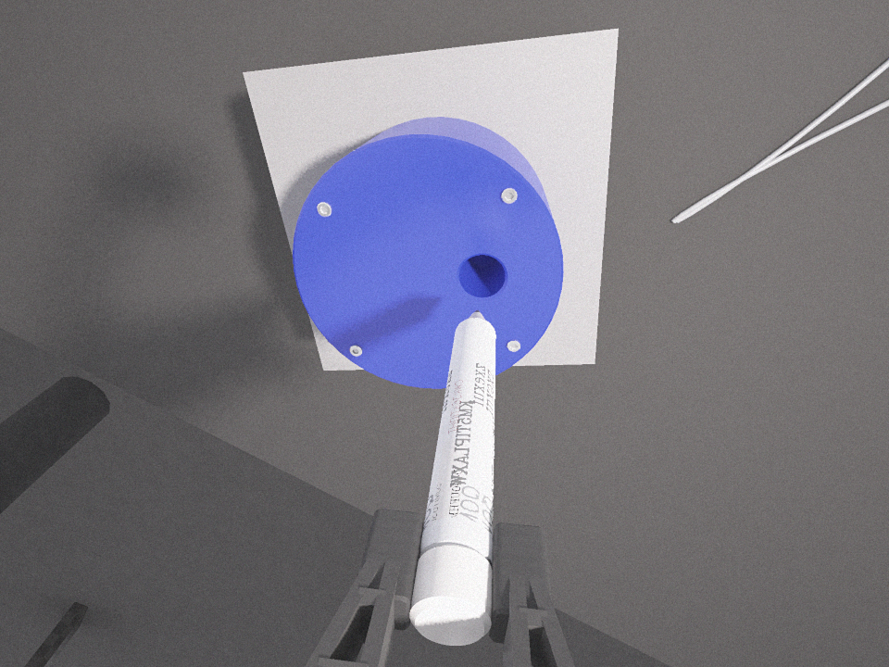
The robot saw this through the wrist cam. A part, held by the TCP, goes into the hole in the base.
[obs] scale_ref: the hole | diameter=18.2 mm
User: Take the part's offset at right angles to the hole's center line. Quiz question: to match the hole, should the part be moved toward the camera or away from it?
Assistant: Toward it
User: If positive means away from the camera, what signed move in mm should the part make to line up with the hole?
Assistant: -1 mm
